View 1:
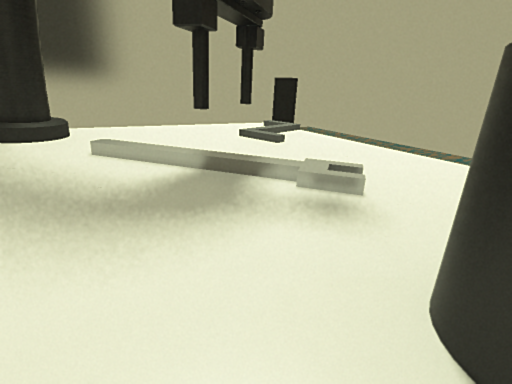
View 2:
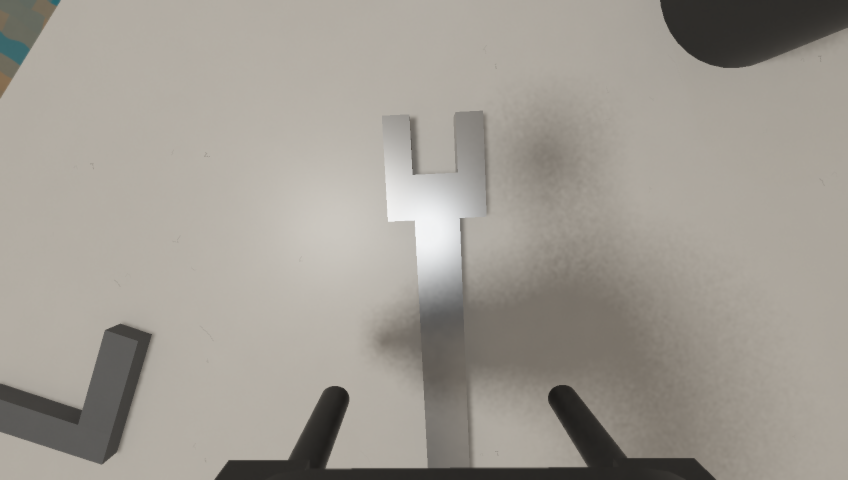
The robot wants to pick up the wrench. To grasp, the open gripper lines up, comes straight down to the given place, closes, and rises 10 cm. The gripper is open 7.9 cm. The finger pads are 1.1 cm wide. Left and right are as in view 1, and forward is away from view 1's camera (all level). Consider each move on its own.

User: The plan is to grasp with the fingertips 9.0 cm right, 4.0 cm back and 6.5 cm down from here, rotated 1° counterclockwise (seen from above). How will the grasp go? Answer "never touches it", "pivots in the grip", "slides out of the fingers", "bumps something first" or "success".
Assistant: bumps something first

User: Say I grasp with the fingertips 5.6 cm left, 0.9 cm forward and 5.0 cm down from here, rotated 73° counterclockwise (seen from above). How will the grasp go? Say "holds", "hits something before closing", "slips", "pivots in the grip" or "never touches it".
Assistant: hits something before closing

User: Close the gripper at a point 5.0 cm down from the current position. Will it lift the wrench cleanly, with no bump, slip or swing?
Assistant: Yes.

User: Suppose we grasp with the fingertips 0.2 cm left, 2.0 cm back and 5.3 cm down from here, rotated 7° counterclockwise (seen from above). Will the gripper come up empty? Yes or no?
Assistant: No
